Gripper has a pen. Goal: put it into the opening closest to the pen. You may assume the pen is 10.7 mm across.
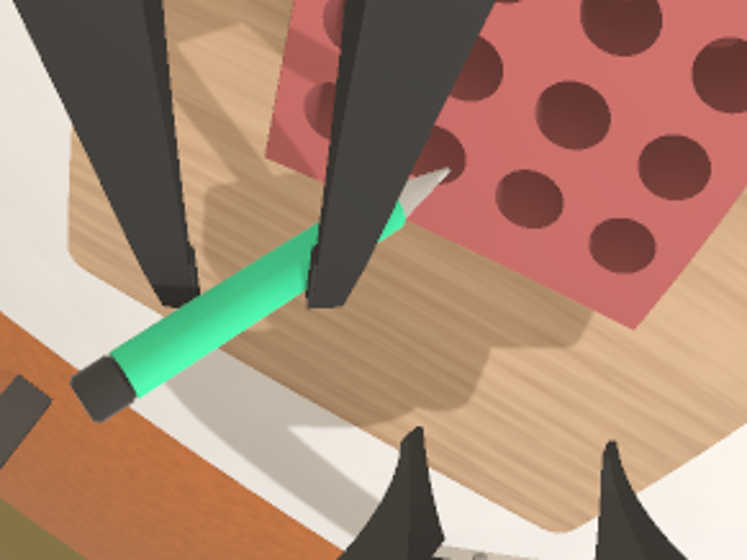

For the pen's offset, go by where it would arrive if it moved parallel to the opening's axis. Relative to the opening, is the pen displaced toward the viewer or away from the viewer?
Toward the viewer
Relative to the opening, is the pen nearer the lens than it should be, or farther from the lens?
Nearer
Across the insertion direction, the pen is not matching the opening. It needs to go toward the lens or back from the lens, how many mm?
Back from the lens, 3.3 mm.
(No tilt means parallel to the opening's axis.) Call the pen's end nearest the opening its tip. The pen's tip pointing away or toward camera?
toward
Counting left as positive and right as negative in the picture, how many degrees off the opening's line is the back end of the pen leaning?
24.9°
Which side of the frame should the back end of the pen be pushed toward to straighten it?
Right
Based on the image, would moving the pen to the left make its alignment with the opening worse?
No
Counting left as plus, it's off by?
-5.1 mm
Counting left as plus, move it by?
5.1 mm
